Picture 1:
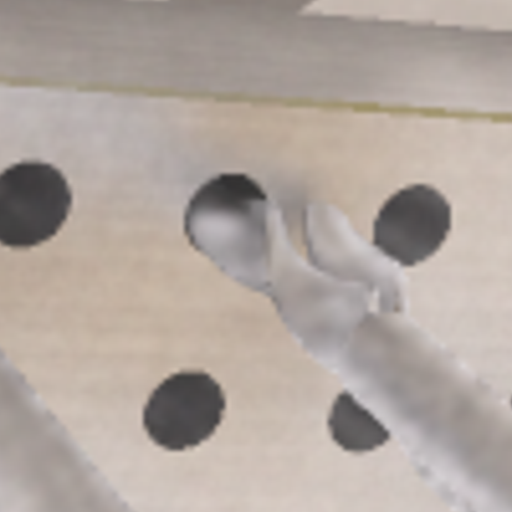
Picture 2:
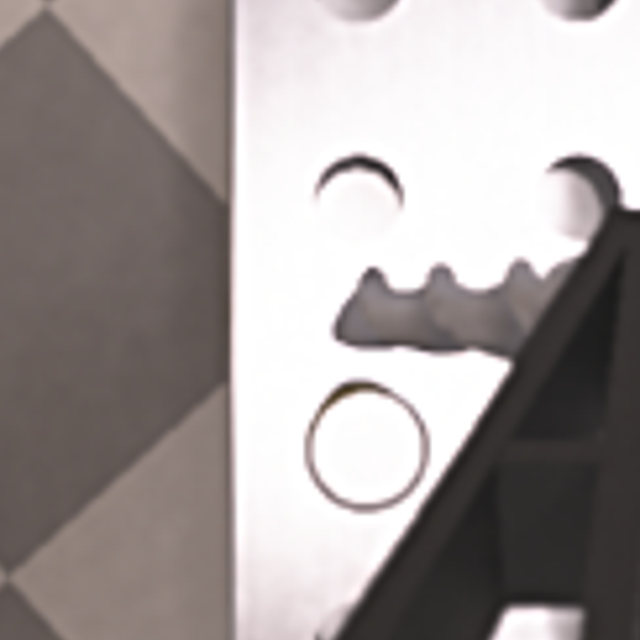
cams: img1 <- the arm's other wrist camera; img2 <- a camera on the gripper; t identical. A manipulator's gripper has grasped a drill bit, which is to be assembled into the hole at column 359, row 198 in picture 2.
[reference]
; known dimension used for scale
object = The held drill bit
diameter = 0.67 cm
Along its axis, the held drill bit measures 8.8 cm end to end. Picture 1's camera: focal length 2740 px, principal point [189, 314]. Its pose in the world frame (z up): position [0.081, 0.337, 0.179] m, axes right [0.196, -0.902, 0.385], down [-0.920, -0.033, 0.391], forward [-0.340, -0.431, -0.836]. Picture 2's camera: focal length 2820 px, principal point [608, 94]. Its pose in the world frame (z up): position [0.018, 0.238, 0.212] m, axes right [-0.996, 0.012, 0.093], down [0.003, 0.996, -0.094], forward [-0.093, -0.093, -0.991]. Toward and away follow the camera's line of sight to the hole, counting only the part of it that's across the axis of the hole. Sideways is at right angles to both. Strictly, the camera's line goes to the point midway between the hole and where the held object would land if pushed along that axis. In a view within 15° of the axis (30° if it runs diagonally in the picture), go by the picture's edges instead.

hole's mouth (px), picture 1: [412, 225]
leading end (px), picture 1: [330, 228]
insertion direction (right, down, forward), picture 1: [-0.38, -0.39, 0.84]
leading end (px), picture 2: [359, 308]
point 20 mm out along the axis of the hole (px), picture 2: [360, 181]
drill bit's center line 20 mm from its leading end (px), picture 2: [438, 308]
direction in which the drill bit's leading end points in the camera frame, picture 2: [-0.35, 0.07, 0.93]
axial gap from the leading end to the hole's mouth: 1.6 mm
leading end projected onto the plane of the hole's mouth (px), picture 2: [359, 308]
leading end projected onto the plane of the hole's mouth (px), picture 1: [321, 220]
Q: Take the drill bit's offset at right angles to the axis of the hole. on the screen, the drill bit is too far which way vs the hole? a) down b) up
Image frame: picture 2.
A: a
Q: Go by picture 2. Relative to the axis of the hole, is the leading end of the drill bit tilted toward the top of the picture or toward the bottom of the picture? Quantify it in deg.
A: up, 1°
